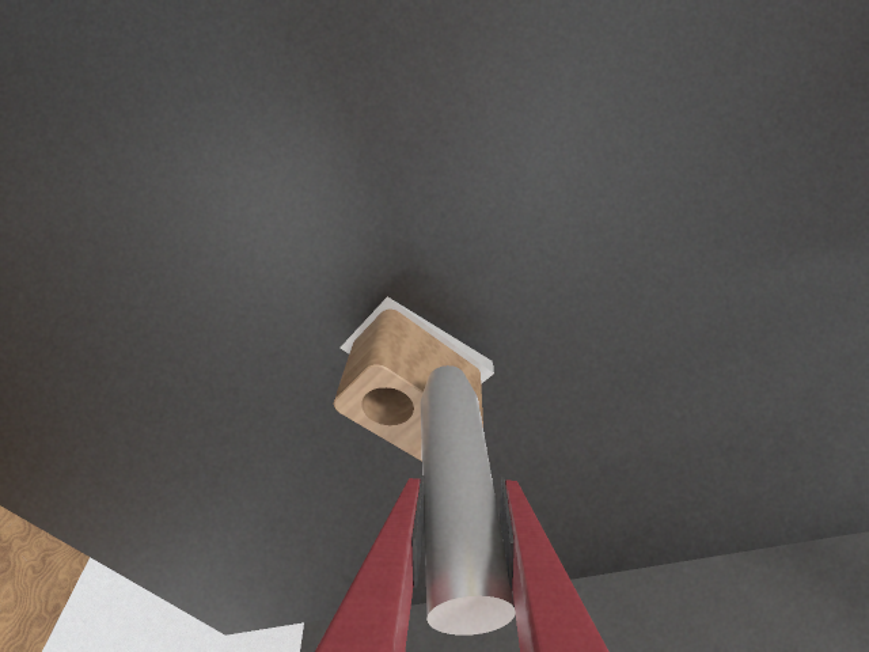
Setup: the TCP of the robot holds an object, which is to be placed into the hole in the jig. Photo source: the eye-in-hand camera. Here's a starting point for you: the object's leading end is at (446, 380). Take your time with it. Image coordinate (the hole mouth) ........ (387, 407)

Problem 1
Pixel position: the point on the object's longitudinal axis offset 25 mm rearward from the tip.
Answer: (452, 432)
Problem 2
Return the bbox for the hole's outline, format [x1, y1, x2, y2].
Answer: [361, 387, 413, 425]
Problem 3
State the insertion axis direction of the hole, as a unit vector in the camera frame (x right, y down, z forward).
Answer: [0.05, -0.57, 0.82]
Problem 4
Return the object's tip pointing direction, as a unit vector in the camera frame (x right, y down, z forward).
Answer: [-0.05, -0.58, 0.81]
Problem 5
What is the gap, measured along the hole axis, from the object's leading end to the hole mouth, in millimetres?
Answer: 4
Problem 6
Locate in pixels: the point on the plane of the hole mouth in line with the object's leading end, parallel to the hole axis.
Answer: (447, 372)
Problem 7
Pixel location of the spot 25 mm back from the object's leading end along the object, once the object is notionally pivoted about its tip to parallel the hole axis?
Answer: (444, 431)
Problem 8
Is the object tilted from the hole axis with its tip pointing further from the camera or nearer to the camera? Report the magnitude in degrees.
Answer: 1° nearer
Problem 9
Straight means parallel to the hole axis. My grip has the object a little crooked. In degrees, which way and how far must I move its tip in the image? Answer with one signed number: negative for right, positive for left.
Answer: -6°
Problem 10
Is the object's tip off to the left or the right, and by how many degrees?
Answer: The left, 6°
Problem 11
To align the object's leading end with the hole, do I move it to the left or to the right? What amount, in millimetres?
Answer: 21 mm left
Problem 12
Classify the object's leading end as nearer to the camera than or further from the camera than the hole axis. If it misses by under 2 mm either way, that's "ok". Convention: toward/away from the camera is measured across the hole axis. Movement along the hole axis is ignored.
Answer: nearer
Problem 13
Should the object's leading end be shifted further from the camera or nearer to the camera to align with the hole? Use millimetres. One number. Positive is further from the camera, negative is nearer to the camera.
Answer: 22
